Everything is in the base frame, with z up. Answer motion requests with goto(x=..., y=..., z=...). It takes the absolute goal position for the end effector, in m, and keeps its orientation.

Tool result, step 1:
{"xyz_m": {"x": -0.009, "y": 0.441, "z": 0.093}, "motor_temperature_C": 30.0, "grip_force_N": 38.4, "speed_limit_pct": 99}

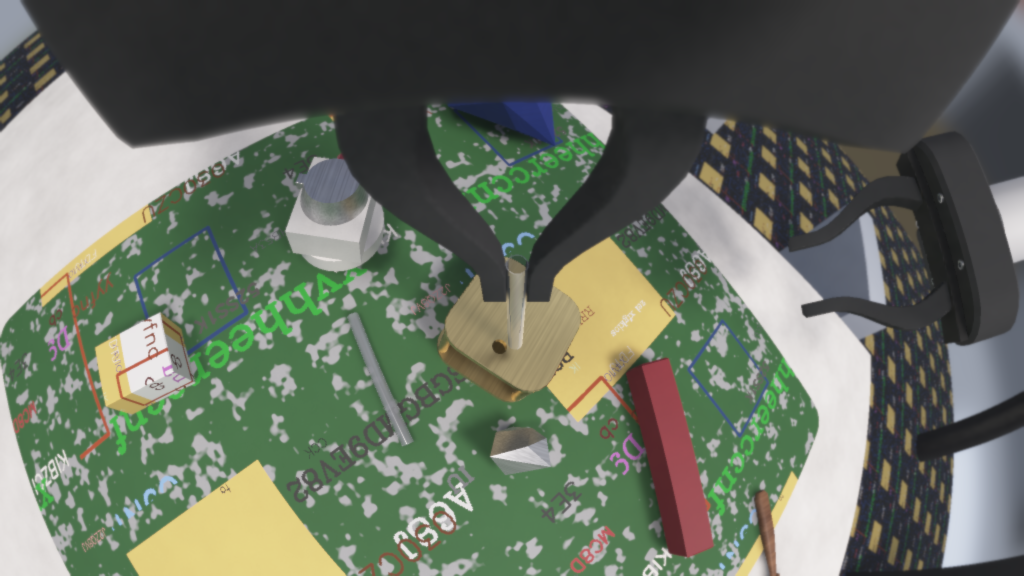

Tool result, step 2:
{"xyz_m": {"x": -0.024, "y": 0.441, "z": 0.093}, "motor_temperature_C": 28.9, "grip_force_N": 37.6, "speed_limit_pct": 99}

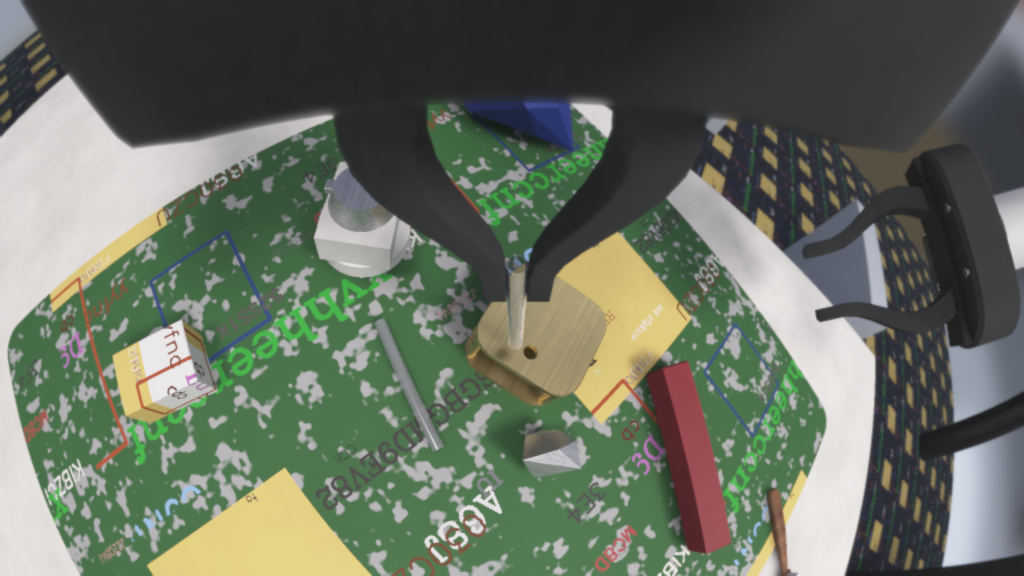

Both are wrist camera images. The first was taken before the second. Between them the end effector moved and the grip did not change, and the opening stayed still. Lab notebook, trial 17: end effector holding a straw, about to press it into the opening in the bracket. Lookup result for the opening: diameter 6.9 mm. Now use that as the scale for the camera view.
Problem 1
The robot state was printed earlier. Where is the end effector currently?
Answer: {"x": -0.024, "y": 0.441, "z": 0.093}
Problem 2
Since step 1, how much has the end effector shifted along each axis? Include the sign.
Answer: {"x": -0.015, "y": 0.000, "z": 0.000}
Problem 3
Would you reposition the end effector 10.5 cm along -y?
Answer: goto(x=-0.024, y=0.336, z=0.093)
